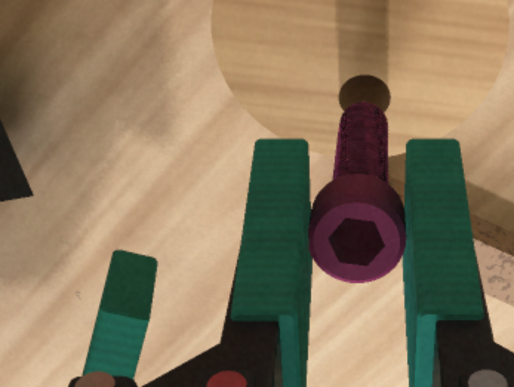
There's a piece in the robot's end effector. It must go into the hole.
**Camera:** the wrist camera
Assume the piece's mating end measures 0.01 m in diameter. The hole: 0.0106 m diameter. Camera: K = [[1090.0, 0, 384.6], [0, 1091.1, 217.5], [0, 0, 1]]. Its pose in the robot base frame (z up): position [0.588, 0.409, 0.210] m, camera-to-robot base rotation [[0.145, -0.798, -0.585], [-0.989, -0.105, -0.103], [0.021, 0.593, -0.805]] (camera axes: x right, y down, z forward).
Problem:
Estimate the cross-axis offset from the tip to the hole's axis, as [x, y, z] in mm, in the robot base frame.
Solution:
[3.0, 0.2, 0.0]

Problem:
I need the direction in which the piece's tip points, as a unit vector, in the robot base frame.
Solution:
[-0.20, -0.05, -0.98]

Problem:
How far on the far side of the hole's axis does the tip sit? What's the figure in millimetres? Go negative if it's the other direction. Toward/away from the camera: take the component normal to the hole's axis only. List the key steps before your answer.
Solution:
Tip at (363, 124), hole at (364, 97)
Gap along the axis ≈ 5.3 mm
Pushed straight in, it lands at (363, 110)
Its miss has a component of 12.9 px away from the camera
Scale that way ≈ 4.25 px/mm
Offset = 12.9 / 4.25 = 3.0 mm
So: 3.0

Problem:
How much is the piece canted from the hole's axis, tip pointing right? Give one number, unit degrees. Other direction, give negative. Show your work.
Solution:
Tip at (363, 124)
50 mm back along its center line: (357, 229)
If it were straight, that would be at (365, 284)
The difference has a component of 7.3 px left
At about 6.19 px/mm, that's 7.3 / 6.19 = 1.2 mm
Its tail end leans asin(1.2 / 50) = 1° that way, so its tip points right
So: 1

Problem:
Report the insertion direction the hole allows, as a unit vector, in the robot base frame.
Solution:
[0.00, 0.00, -1.00]

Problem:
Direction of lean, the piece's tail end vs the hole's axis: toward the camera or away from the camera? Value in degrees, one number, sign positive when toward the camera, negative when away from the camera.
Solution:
12

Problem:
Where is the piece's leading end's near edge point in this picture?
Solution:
(363, 101)

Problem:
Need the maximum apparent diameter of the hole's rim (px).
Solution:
52 px

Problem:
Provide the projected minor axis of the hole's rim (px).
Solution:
45 px

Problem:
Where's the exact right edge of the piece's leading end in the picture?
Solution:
(387, 124)

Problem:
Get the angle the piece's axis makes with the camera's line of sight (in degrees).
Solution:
20 degrees

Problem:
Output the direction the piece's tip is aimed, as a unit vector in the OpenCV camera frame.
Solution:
[0.00, -0.41, 0.91]

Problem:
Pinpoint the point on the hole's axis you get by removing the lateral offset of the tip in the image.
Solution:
(364, 111)

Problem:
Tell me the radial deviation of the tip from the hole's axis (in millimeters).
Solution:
3.0 mm
